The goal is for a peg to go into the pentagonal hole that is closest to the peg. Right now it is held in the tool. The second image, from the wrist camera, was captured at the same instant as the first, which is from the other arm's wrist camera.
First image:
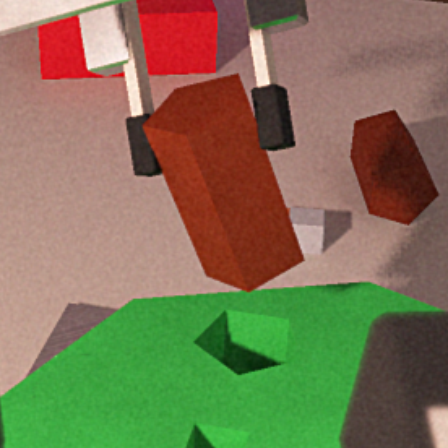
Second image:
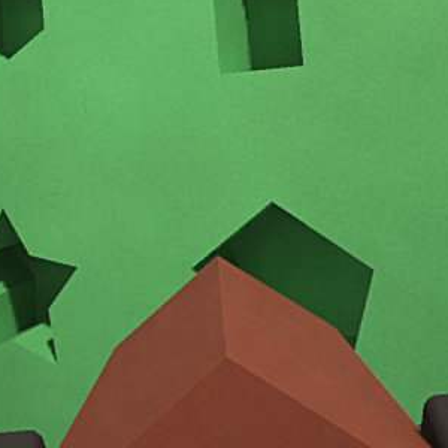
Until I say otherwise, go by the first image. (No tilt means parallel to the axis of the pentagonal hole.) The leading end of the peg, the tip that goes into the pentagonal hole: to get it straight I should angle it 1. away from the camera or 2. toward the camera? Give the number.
2

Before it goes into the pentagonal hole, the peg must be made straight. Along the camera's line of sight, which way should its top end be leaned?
Away from the camera

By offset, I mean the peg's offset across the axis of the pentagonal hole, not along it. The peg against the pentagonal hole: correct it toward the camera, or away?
toward the camera

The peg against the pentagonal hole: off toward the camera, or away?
away

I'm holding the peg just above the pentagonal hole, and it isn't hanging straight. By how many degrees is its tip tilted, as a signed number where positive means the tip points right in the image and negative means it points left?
21°

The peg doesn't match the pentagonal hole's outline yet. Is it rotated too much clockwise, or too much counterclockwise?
It's rotated too much counterclockwise.

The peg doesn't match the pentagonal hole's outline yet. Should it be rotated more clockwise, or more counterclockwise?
It should be rotated more clockwise.

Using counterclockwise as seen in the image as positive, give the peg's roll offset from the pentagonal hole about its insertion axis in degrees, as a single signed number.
2

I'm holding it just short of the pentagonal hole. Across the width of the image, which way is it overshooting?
To the right.

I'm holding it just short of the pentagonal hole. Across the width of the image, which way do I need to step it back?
To the left.
